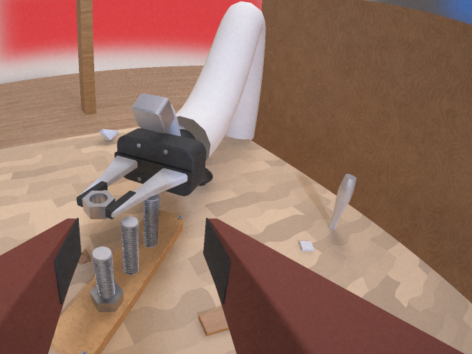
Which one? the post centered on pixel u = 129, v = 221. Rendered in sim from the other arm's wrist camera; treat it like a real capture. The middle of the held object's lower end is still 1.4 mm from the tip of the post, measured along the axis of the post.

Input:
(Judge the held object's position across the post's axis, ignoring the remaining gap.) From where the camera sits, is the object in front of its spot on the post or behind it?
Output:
behind

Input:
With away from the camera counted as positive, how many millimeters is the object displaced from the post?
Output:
16.3 mm

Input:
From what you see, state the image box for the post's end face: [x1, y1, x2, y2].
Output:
[121, 216, 137, 226]

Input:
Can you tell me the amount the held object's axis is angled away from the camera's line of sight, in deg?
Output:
54 deg

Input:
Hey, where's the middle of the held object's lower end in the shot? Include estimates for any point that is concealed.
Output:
(99, 210)

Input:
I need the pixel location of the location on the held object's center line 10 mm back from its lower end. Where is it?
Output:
(98, 201)

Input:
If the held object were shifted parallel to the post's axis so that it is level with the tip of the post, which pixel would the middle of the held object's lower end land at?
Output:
(99, 211)

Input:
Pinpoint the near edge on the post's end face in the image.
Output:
(130, 226)

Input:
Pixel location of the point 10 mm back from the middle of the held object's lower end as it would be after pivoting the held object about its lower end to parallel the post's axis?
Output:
(98, 201)
